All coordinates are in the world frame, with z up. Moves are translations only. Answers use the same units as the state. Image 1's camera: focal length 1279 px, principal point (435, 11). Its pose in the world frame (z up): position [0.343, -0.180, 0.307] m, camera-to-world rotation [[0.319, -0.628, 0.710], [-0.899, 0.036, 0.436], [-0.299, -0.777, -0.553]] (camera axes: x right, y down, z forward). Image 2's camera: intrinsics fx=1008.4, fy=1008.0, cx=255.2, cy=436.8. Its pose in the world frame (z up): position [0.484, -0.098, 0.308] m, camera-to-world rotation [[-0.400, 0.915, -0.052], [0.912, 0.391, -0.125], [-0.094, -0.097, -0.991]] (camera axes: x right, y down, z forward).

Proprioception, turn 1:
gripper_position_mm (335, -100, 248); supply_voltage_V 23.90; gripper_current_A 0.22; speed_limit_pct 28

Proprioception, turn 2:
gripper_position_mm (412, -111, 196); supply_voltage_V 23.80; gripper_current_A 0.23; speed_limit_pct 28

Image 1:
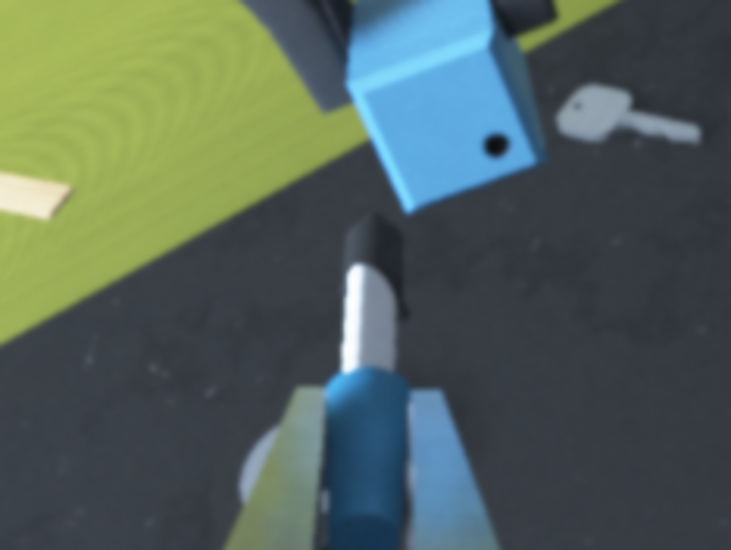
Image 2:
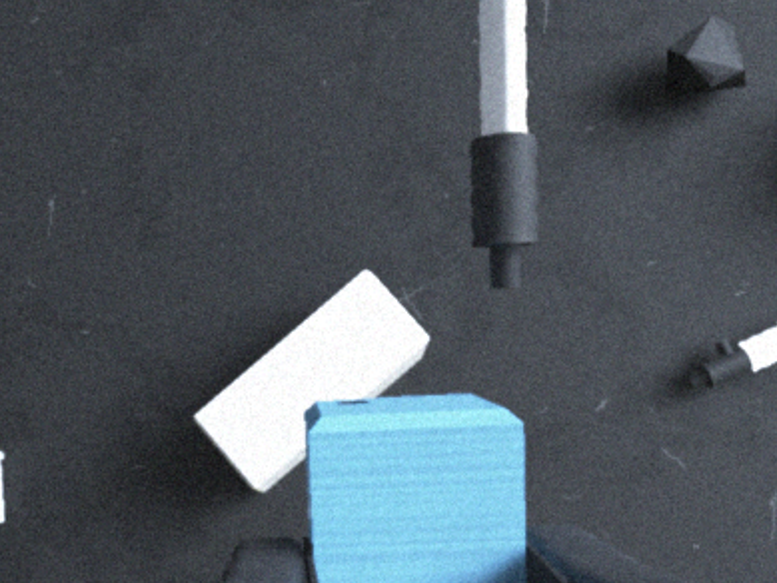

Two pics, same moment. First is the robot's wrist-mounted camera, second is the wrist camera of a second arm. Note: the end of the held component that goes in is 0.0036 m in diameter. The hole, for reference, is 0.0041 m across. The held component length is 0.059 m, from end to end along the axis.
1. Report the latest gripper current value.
0.23 A
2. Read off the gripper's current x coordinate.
412 mm
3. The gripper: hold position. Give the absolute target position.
(412, -111, 196)
